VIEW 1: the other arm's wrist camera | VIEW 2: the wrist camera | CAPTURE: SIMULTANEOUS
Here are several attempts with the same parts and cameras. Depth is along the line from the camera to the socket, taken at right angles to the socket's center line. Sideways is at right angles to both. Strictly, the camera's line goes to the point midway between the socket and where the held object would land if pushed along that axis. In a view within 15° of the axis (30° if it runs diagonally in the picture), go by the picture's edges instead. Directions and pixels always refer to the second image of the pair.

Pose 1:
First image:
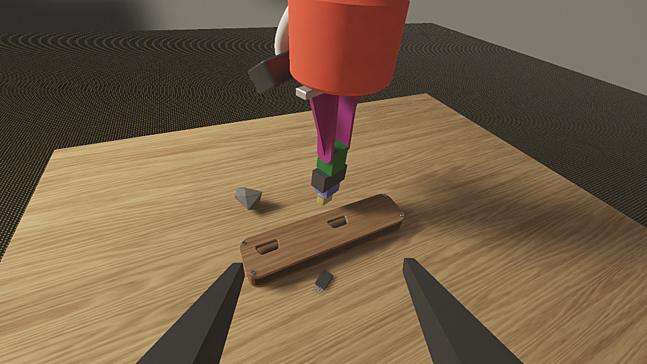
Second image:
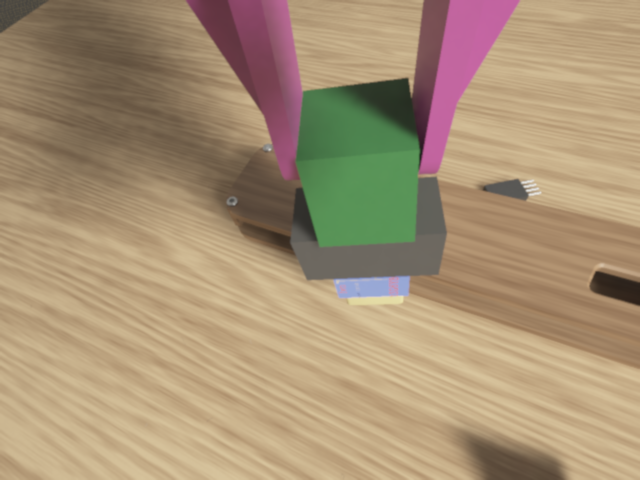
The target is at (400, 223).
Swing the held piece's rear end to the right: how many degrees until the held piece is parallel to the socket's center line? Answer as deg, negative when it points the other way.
4

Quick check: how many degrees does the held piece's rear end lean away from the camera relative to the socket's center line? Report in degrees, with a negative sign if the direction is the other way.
1
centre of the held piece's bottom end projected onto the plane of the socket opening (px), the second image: (374, 295)
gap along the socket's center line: 1.6 mm

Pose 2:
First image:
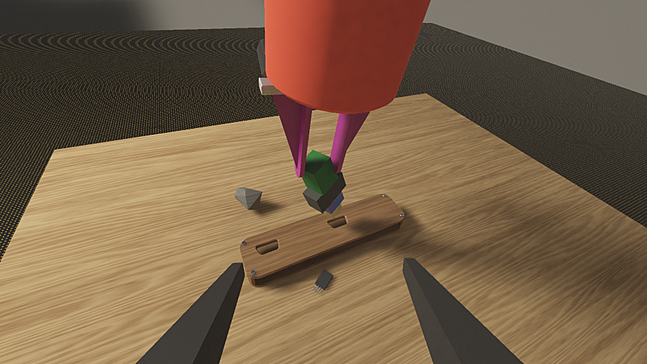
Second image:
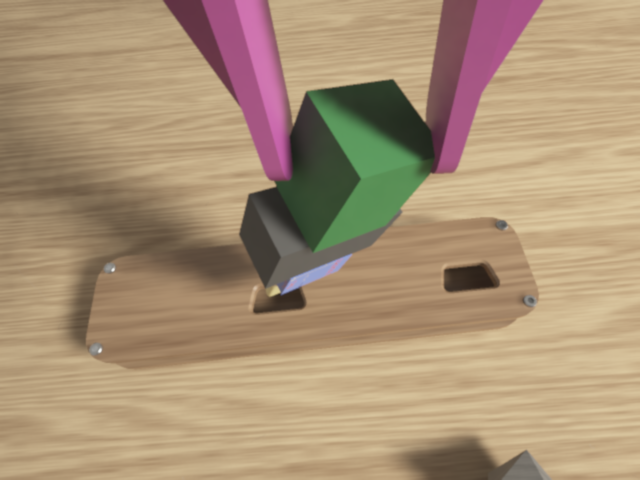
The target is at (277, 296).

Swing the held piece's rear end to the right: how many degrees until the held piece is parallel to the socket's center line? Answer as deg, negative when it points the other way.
-19
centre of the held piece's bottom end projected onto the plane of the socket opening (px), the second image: (293, 294)
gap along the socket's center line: 20.8 mm

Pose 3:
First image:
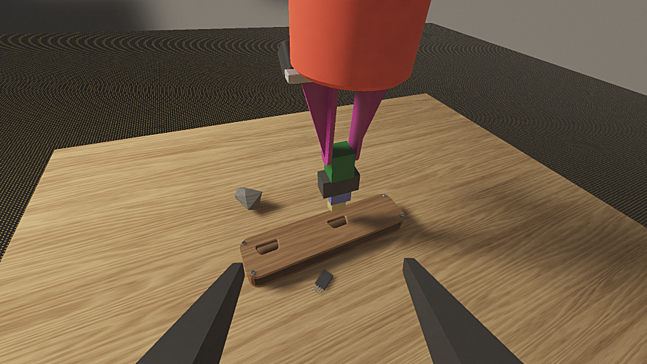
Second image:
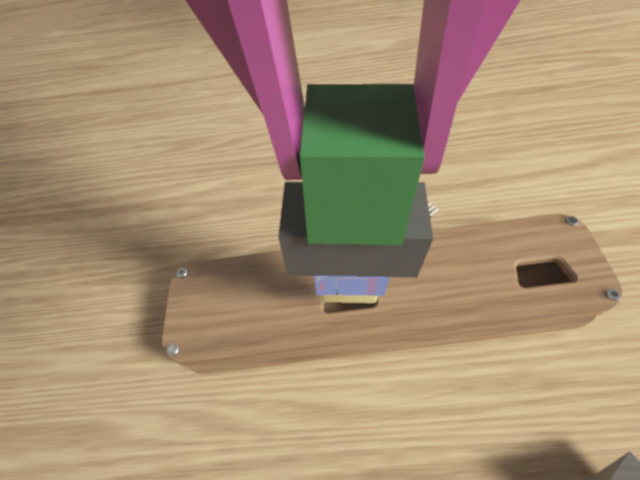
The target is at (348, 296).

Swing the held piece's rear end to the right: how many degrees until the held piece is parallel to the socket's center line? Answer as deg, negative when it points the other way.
-4

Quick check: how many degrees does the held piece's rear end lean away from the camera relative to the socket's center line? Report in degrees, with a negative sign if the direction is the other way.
0
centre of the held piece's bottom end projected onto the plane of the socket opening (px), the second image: (350, 309)
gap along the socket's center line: 18.1 mm

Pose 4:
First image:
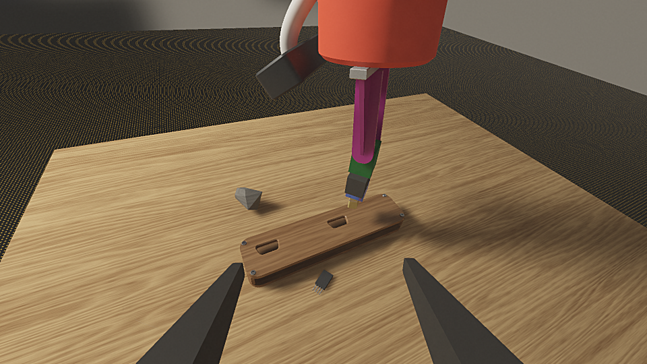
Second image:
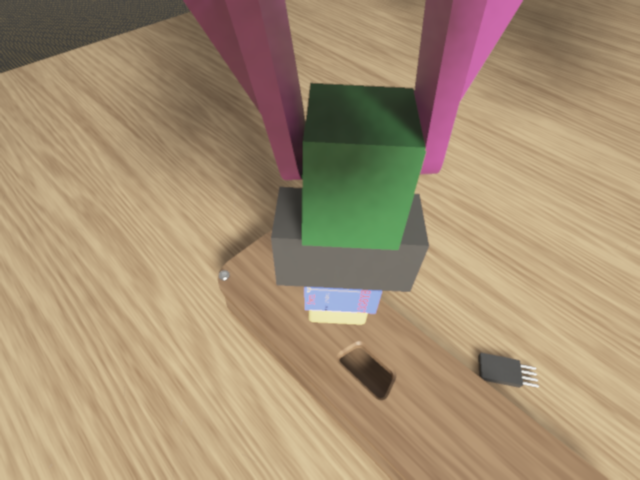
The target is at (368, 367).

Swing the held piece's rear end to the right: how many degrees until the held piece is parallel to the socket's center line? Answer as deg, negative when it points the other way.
-1

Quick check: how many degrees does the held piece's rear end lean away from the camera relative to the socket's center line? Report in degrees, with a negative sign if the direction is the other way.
2
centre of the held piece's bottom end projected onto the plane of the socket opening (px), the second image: (334, 338)
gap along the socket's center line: 23.4 mm
